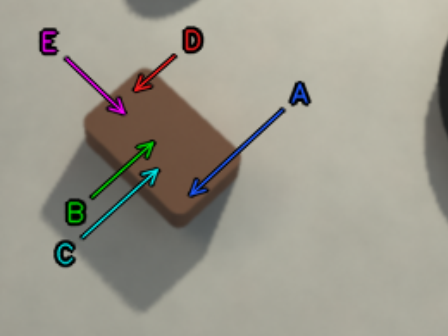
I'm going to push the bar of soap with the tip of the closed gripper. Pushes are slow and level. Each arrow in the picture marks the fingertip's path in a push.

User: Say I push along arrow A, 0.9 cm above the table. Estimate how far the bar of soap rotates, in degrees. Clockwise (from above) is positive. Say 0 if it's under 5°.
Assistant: 34
